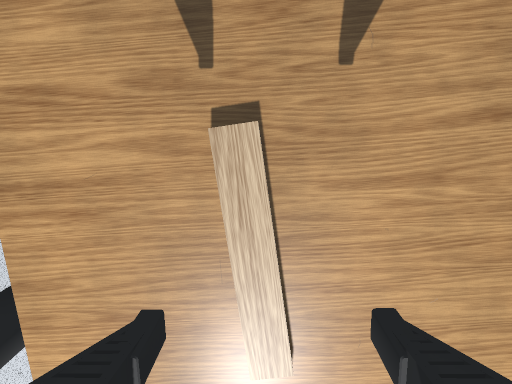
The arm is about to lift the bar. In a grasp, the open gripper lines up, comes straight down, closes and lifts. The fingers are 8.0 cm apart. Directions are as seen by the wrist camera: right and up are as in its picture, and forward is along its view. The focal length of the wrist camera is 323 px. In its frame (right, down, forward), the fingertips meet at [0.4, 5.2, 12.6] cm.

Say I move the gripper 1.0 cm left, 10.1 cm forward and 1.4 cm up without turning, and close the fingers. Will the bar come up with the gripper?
No.

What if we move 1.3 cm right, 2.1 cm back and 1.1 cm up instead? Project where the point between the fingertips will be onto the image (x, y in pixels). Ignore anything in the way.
[308, 317]

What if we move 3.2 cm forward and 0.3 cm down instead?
[264, 304]

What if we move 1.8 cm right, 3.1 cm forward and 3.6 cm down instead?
[302, 371]
